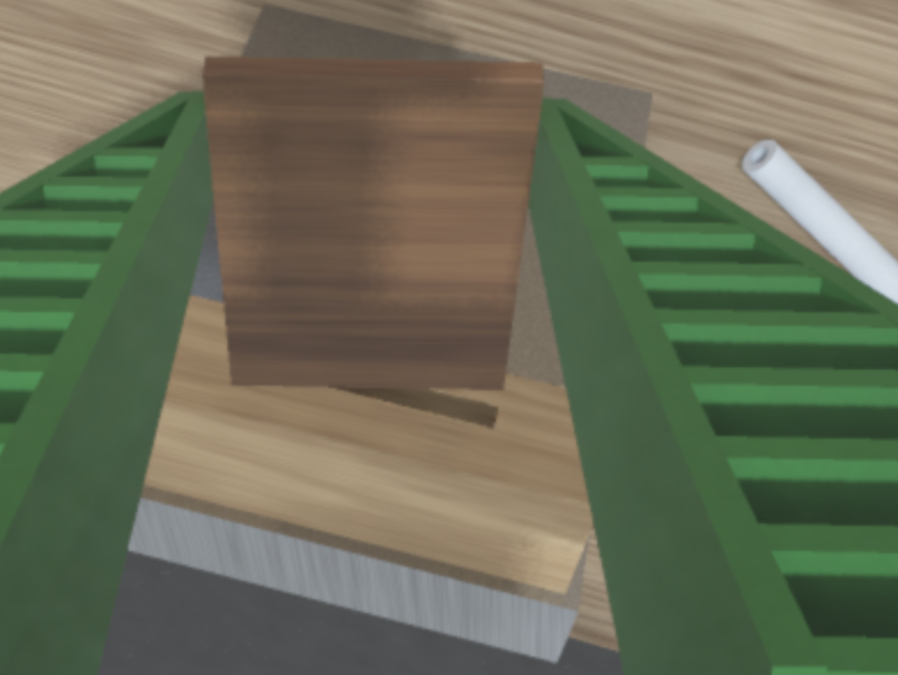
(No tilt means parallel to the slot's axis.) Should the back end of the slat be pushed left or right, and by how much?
Right, 5.1°

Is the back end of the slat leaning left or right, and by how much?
Left, 5.1°

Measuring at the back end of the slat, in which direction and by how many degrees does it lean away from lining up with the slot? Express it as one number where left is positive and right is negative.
+5.1°

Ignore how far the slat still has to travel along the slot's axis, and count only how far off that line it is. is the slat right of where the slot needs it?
no

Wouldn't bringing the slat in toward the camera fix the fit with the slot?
No

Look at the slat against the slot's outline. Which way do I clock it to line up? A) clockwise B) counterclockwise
A
